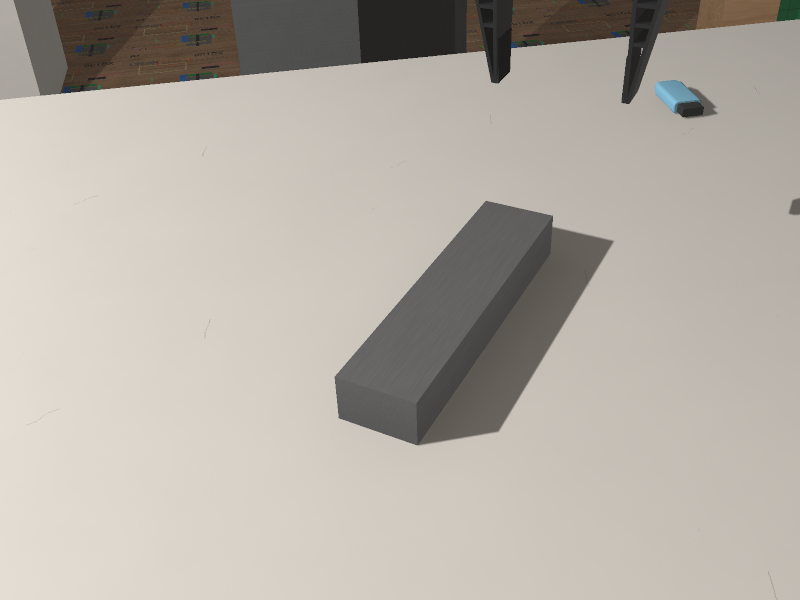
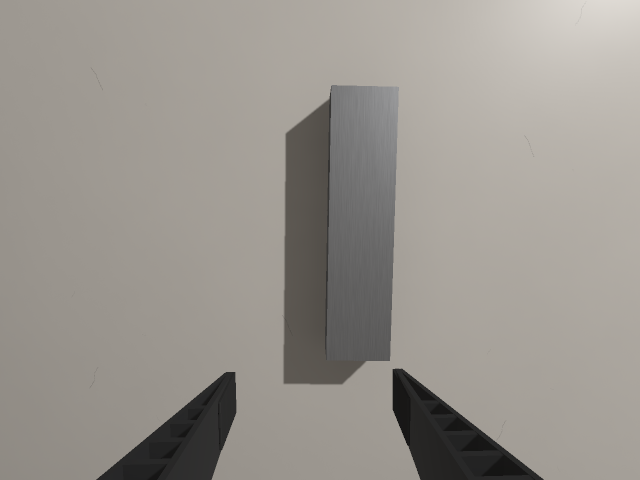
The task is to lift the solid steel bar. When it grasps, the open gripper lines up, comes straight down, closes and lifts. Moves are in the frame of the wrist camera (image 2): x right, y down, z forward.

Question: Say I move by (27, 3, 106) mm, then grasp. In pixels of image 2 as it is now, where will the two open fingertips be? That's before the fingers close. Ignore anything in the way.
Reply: (312, 330) and (401, 328)

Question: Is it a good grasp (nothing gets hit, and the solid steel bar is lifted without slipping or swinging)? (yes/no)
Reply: no

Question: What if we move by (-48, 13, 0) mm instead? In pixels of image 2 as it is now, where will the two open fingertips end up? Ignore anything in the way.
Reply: (110, 425) and (268, 421)

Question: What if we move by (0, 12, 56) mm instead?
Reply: (260, 370) and (371, 368)
